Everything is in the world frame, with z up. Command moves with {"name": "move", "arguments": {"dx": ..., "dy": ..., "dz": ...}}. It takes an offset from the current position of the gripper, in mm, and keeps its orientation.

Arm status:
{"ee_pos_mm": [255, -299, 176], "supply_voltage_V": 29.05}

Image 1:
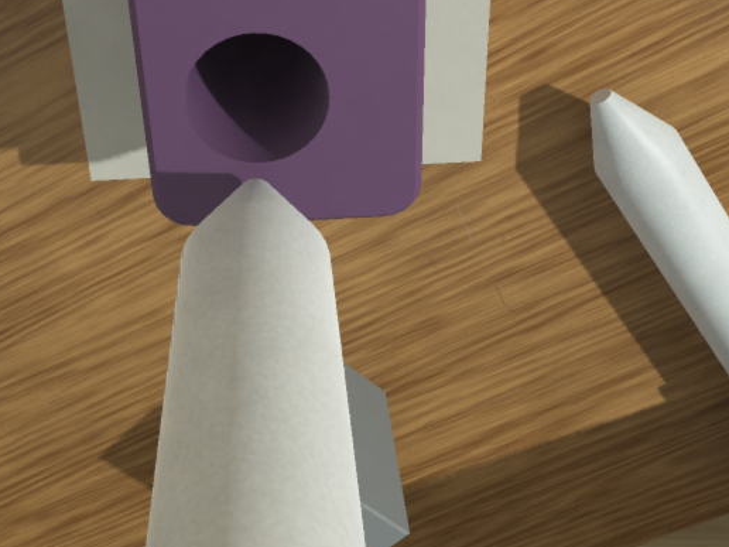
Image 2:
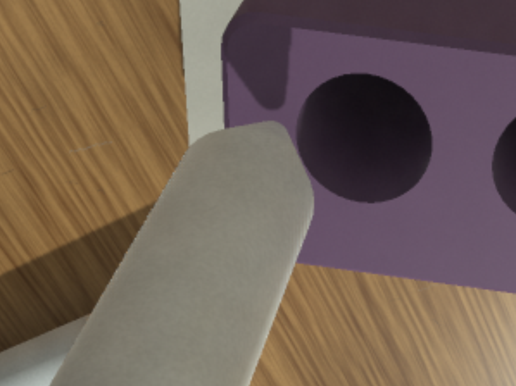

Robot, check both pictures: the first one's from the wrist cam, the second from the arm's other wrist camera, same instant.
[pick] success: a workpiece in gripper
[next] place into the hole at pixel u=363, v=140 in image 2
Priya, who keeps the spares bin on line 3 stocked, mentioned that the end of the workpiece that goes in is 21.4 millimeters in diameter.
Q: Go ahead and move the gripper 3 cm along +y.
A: {"name": "move", "arguments": {"dx": 0, "dy": 30, "dz": 0}}
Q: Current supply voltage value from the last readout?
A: 29.05 V
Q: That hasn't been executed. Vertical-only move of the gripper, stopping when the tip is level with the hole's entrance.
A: {"name": "move", "arguments": {"dx": 0, "dy": 0, "dz": -4}}
